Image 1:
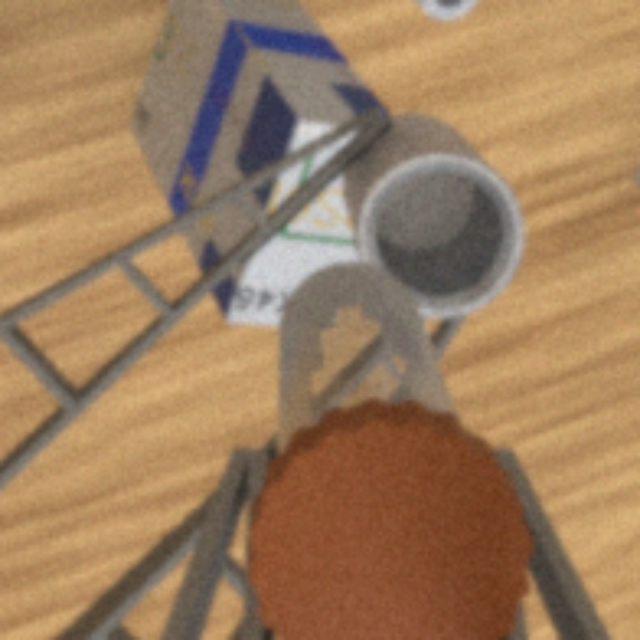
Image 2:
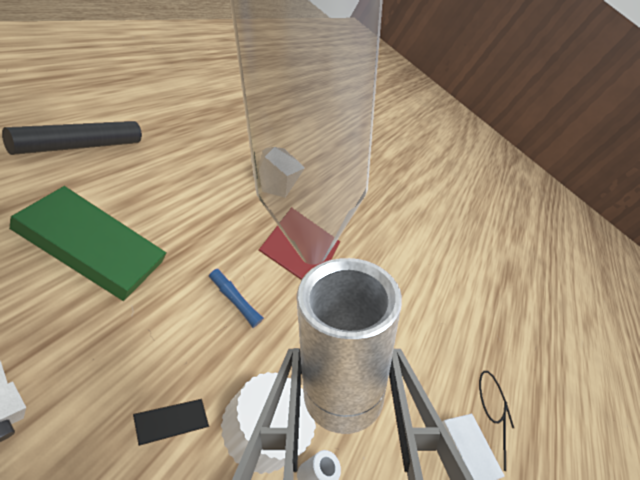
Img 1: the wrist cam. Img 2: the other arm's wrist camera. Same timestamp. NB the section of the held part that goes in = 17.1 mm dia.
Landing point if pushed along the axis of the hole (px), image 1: (337,257)
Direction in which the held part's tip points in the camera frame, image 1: [0.00, -0.08, 1.00]
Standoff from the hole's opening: 25.8 mm
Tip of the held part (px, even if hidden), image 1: (345,300)
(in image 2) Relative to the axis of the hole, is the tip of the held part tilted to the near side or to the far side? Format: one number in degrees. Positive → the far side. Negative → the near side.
0
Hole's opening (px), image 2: (348,294)
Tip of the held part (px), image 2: (313,255)
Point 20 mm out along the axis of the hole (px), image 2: (352,230)
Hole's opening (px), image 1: (440,235)
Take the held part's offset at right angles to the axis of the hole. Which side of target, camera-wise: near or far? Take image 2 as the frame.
Near.
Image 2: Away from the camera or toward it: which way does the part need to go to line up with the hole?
away
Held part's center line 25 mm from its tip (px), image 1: (354,356)
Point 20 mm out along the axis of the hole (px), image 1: (456,266)
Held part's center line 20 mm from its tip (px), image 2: (311,157)
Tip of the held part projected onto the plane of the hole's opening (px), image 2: (316,341)
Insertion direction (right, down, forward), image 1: [0.00, -0.08, 1.00]
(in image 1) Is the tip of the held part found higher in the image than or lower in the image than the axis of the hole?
Lower
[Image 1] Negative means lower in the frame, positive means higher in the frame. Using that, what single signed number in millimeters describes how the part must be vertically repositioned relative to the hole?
+3.2 mm
